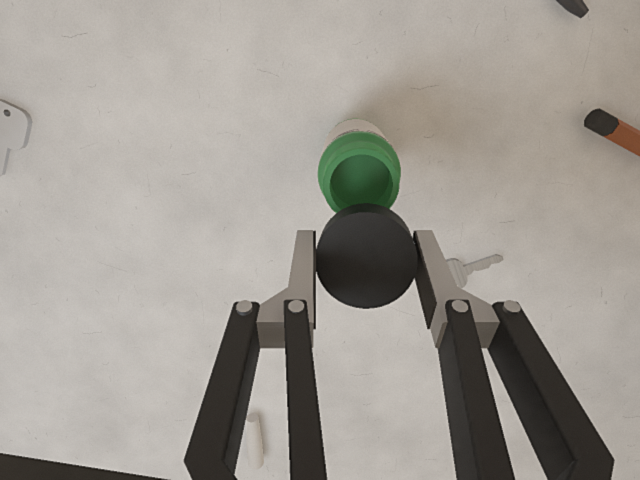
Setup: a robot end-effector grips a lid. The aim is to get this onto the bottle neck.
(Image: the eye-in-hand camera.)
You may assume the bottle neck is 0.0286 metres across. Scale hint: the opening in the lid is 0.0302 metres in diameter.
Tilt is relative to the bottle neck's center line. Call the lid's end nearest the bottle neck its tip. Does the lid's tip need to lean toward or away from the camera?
It needs to lean toward the camera.

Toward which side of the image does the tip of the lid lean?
Right

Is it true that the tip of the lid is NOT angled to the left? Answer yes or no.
yes

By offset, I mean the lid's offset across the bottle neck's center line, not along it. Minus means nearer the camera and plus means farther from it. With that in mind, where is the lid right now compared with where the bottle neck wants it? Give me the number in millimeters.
+22.5 mm
